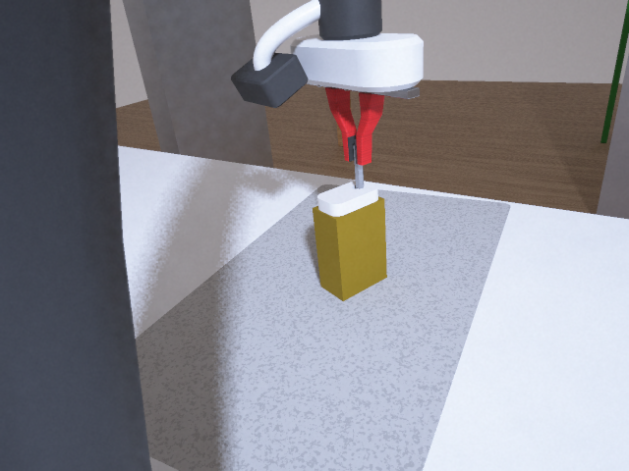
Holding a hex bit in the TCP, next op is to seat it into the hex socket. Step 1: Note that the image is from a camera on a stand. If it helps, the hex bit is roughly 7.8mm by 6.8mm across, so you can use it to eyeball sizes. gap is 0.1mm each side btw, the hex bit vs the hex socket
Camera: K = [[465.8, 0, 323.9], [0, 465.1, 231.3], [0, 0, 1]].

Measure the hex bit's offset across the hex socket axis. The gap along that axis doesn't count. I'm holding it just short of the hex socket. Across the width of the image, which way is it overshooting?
To the right.

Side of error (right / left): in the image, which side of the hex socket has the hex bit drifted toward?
Right
